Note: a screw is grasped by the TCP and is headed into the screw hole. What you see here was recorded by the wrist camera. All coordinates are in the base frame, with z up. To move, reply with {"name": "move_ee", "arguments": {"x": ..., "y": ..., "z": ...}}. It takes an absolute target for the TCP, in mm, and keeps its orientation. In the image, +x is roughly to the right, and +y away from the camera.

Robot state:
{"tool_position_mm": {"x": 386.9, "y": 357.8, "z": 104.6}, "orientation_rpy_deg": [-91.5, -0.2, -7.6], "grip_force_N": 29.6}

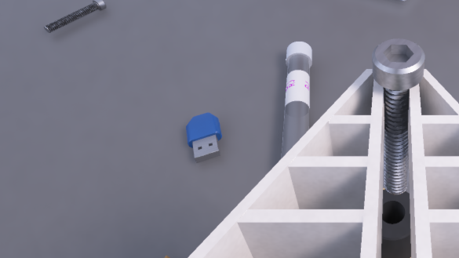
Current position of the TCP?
{"x": 386.9, "y": 357.8, "z": 104.6}

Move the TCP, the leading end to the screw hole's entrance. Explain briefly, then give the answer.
Now at {"x": 386.9, "y": 357.8, "z": 104.6}
Move by {"x": -1.1, "y": -1.6, "z": -9.7}
x: 386.9 - 1.1 = 385.8
y: 357.8 - 1.6 = 356.2
z: 104.6 - 9.7 = 94.9
So: {"name": "move_ee", "arguments": {"x": 385.8, "y": 356.2, "z": 94.9}}
